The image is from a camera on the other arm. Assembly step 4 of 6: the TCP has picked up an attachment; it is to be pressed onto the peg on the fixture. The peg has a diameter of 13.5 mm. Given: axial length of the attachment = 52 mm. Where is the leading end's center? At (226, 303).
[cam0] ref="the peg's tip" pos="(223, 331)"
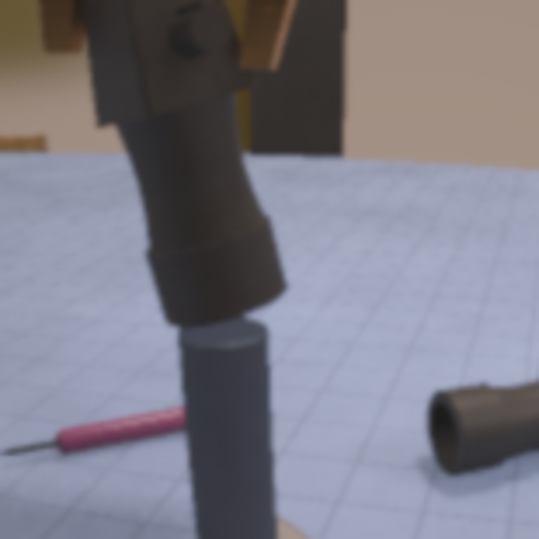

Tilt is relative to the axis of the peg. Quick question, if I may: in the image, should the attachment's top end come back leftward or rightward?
It should come back 13.0° rightward.
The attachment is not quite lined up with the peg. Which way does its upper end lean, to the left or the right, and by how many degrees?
To the left, 13.0°
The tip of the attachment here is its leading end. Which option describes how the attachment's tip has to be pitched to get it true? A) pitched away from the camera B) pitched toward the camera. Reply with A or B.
A
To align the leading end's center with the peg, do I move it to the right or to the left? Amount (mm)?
1 mm left
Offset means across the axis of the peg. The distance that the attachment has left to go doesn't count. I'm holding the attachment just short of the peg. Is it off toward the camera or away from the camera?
It's off away from the camera.
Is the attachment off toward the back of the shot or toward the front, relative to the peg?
Toward the back
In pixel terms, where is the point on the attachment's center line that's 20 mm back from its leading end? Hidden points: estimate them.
(191, 176)
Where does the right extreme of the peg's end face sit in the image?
(269, 329)
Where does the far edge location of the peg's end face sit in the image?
(222, 316)
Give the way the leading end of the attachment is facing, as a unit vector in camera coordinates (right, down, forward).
[0.20, 0.92, 0.34]
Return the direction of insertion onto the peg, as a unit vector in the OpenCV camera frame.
[-0.03, 0.94, 0.35]
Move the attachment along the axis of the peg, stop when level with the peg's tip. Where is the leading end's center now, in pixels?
(227, 318)
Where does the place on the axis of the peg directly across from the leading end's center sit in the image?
(222, 316)
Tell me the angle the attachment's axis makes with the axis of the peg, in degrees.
13.4
